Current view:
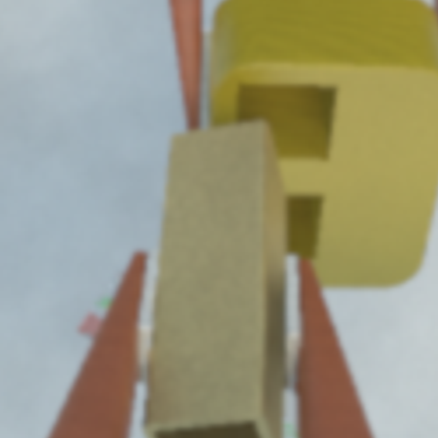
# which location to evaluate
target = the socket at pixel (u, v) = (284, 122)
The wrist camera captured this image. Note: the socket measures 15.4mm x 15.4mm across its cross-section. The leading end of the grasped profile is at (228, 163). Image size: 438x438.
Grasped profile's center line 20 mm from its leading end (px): (223, 259)
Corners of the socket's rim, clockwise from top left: (237, 83), (338, 85), (328, 160), (233, 158)
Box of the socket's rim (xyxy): [233, 83, 338, 160]
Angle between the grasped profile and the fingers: 14 degrees
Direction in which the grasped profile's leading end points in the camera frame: [0.02, -0.74, 0.68]
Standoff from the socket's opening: 8 mm
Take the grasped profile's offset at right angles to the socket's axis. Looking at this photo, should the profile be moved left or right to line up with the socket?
It should be moved right.
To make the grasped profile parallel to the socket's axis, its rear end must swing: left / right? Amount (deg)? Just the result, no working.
3 degrees right
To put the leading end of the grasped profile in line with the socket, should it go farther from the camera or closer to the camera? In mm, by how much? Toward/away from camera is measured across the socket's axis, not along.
1 mm closer
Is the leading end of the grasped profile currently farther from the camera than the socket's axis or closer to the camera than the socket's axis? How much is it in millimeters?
1 mm farther
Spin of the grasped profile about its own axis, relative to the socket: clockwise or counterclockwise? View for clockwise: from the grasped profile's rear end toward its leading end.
Counterclockwise
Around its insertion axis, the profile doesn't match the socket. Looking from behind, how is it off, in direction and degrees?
Counter-clockwise by 15°
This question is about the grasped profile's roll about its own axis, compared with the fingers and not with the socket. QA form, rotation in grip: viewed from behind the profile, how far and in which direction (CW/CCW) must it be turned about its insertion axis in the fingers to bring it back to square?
15° CW
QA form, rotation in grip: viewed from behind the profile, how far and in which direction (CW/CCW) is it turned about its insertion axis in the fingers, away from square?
15° CCW
